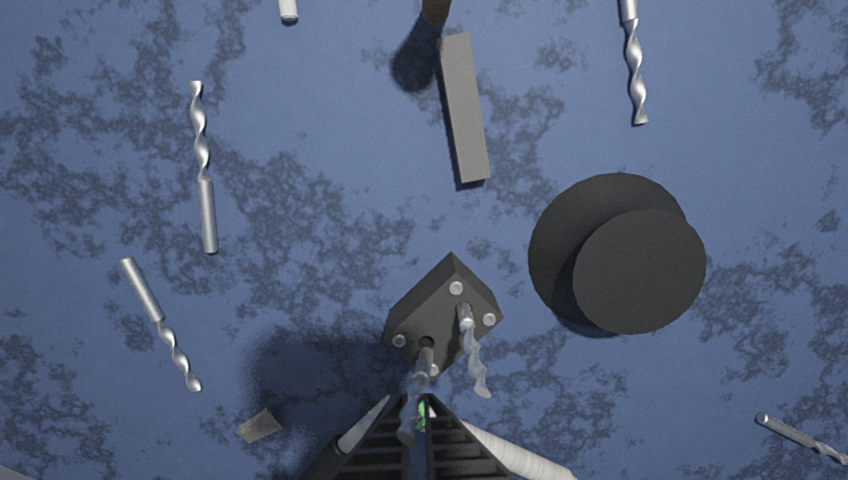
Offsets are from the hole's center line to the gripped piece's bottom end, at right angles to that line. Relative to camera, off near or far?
Far
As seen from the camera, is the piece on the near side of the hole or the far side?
far
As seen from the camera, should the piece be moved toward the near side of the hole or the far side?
near
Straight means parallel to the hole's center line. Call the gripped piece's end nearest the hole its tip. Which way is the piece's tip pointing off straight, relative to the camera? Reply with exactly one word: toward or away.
away
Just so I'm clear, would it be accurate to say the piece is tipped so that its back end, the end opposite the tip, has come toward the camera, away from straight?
Yes
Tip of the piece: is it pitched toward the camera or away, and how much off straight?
Away, 15°
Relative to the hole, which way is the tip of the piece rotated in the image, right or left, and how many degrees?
Right, 4 degrees
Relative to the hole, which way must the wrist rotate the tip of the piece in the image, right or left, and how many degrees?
Left, 4 degrees
